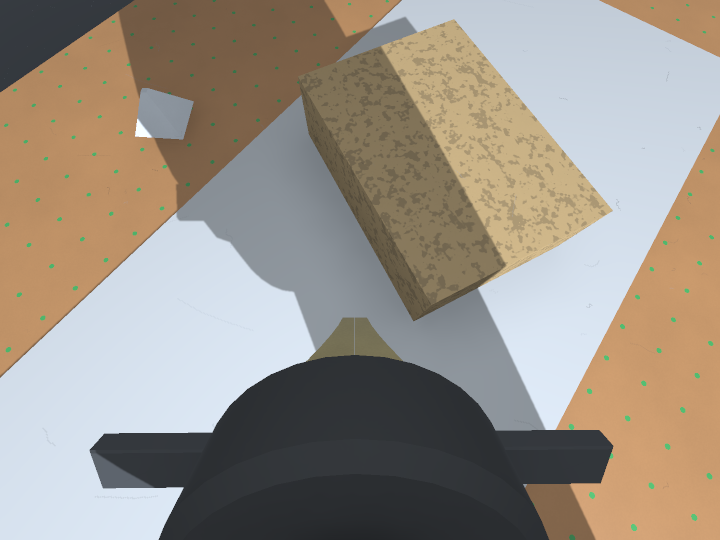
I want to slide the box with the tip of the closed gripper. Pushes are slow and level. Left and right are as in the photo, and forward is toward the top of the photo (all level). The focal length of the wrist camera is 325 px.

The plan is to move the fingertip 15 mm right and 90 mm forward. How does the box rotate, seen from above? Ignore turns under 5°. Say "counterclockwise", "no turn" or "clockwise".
clockwise

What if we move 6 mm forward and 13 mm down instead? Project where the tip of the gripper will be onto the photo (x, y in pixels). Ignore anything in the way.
(354, 316)

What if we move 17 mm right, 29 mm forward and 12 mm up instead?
(392, 256)
